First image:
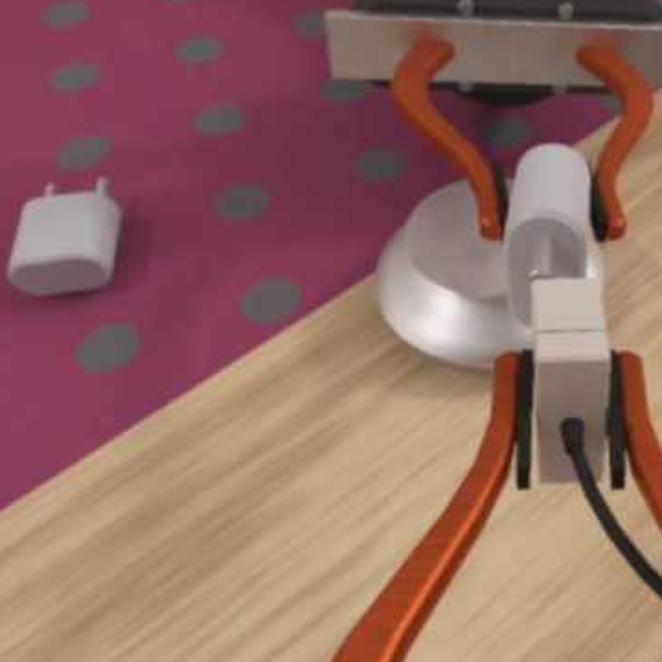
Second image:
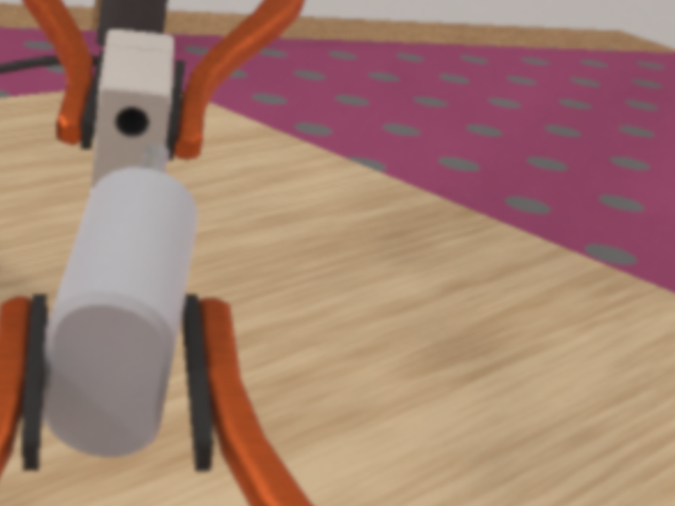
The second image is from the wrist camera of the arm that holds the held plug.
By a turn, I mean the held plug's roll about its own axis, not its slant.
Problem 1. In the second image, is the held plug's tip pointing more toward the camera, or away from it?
Away

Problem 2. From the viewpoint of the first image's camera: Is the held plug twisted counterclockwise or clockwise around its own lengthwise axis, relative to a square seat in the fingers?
Counterclockwise

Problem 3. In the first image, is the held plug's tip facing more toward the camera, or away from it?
Toward

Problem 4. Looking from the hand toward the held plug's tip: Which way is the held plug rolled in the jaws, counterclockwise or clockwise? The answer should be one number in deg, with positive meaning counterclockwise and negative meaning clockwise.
-5
